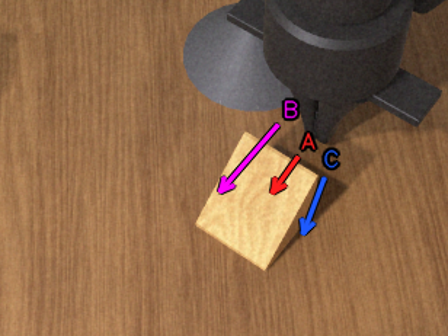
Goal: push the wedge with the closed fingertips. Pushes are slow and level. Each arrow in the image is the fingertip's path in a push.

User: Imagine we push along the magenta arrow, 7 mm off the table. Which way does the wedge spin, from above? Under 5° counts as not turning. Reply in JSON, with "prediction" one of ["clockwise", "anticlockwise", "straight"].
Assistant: {"prediction": "anticlockwise"}
